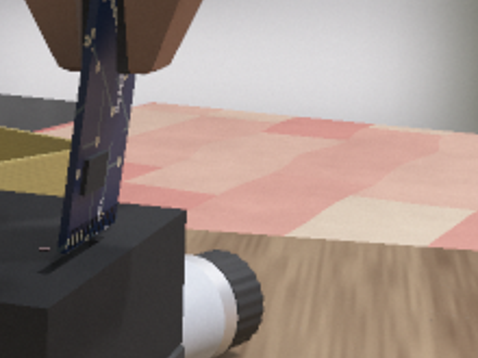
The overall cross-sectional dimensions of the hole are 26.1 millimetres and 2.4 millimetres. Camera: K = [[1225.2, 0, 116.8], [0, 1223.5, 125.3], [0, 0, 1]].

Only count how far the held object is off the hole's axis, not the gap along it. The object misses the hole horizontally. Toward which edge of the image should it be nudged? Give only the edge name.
left
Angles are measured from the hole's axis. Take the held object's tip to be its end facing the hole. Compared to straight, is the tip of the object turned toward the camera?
No
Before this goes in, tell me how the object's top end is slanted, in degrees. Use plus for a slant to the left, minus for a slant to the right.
-6°
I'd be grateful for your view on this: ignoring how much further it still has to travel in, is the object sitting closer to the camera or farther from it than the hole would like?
farther
